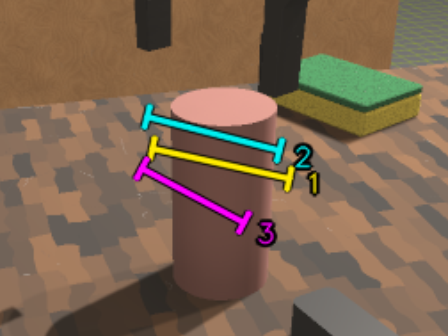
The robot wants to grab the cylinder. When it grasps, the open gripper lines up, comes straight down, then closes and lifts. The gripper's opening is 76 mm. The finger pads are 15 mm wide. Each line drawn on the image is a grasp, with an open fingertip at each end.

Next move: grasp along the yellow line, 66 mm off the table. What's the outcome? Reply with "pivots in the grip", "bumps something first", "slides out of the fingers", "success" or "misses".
success
